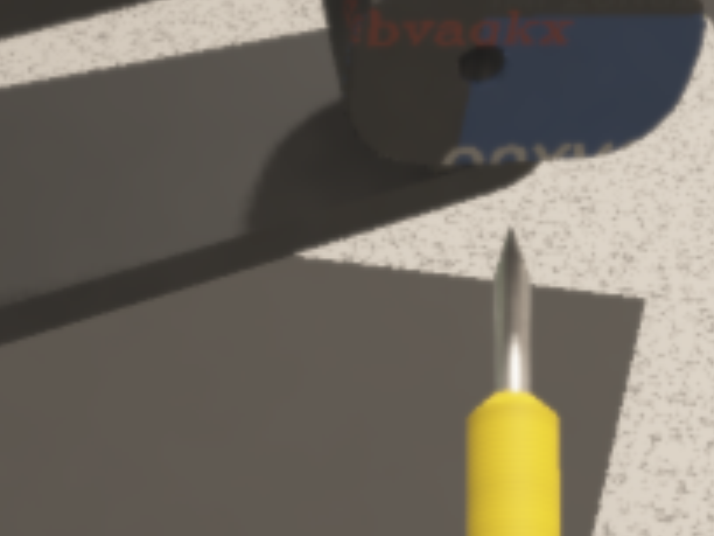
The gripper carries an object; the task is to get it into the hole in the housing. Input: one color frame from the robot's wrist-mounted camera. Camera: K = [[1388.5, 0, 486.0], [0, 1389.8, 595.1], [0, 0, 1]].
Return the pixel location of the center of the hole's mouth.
[482, 67]
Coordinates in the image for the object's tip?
[511, 229]
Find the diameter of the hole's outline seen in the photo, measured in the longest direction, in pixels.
49 px
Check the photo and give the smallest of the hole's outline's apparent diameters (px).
37 px
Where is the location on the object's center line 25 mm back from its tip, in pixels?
[513, 510]
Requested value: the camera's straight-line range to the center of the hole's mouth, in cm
11.4 cm
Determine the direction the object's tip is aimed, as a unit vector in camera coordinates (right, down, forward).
[0.00, -0.95, 0.32]
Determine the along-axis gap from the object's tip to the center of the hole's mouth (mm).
6.1 mm
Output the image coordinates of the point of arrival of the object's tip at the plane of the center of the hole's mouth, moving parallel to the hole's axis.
[495, 173]
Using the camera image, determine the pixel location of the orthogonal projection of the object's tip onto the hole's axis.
[498, 127]
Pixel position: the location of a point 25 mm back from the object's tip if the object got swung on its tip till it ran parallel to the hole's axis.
[580, 488]
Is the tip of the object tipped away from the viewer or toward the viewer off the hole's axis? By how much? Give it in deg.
Toward, 4°
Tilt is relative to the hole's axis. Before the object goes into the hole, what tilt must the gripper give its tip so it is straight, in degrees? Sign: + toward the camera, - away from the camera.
-4°
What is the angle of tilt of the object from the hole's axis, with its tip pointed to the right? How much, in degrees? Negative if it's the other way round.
13
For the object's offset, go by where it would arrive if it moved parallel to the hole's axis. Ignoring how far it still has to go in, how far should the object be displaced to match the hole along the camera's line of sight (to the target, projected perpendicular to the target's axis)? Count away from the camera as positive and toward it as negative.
-11.9 mm
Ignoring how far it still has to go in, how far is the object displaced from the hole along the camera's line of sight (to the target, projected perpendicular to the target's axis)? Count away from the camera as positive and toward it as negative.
+11.9 mm
